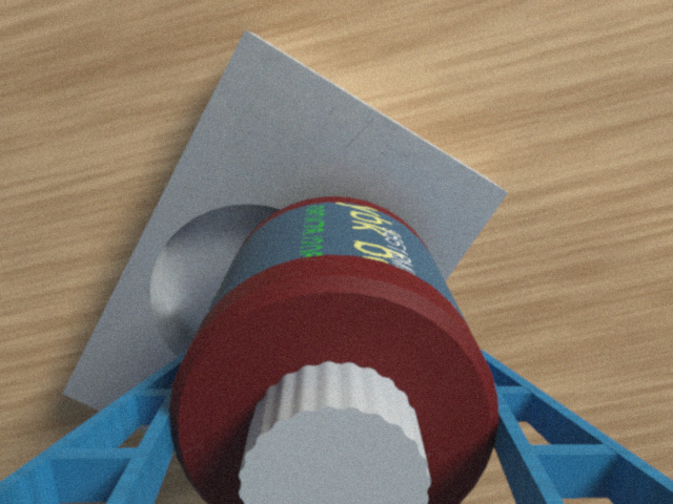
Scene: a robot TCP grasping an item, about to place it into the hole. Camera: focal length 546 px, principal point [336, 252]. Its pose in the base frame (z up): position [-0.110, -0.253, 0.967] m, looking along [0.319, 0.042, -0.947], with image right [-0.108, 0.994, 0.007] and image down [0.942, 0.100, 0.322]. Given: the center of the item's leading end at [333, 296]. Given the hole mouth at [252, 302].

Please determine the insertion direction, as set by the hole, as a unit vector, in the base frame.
[0.00, 0.00, -1.00]
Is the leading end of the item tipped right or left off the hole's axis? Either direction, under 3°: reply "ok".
ok
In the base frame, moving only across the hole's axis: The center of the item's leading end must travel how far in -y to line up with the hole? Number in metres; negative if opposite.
0.0223
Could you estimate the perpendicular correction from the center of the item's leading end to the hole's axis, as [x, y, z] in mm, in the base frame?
[7.9, -22.3, 0.0]
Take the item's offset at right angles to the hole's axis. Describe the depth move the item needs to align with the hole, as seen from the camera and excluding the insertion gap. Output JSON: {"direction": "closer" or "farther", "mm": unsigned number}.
{"direction": "farther", "mm": 9.6}
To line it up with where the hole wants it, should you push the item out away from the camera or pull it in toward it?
Push out
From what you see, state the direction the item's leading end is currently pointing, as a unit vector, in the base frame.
[0.00, 0.00, -1.00]
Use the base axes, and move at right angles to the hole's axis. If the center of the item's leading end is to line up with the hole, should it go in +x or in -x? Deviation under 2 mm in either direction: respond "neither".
+x
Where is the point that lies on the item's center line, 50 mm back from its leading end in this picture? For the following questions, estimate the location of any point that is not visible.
[334, 407]
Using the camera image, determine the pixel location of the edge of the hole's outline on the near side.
[266, 205]
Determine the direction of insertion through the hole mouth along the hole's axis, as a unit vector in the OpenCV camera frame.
[-0.01, -0.32, 0.95]
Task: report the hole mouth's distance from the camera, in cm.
15.8 cm
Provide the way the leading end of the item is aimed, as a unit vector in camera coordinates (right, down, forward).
[-0.01, -0.32, 0.95]
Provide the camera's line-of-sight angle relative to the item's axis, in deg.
23°
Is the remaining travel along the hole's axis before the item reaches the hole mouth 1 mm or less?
no
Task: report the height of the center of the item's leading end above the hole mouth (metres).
0.0083 m
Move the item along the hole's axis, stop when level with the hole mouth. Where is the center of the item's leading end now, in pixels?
[333, 284]
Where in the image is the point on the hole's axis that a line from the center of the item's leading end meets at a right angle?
[248, 315]
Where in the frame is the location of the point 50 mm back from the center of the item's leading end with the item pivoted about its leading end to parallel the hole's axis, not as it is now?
[334, 407]
